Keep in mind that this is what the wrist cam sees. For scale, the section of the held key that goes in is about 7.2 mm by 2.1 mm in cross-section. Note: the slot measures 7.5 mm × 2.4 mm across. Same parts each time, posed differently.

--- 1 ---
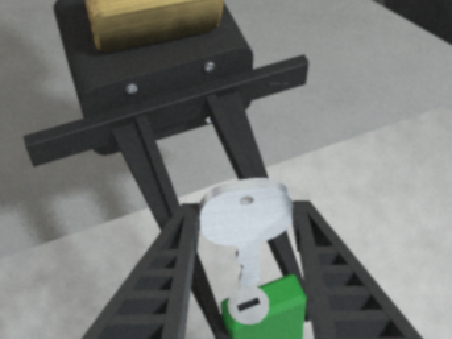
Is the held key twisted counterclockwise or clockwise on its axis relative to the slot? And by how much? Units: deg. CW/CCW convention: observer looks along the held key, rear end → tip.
clockwise, 14 degrees
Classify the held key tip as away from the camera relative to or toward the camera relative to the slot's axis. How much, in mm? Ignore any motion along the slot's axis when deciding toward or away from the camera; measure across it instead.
away, 3.3 mm
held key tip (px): (247, 284)
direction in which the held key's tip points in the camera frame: [0.03, 0.76, 0.65]

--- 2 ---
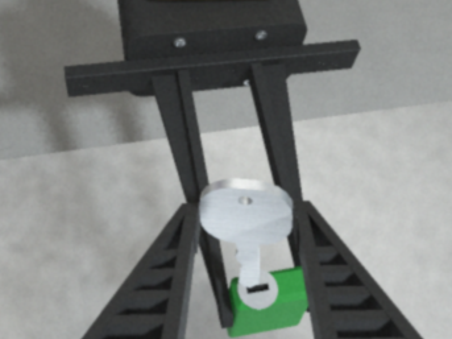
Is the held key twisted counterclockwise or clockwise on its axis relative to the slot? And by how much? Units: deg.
clockwise, 19 degrees
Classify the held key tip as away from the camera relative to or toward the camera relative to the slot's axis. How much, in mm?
toward, 2.2 mm
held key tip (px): (247, 284)
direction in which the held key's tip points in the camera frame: [0.03, 0.76, 0.65]

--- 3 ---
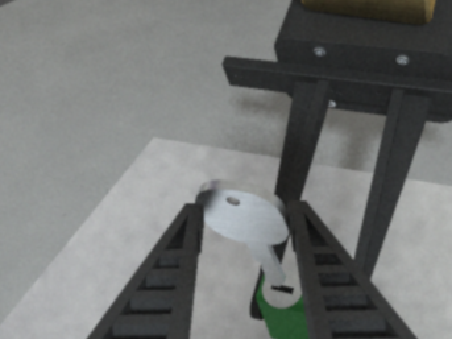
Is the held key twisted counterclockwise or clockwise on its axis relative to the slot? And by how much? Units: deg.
counterclockwise, 3 degrees
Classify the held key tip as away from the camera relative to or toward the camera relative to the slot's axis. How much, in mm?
toward, 1.7 mm
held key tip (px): (276, 283)
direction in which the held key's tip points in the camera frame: [0.29, 0.74, 0.61]
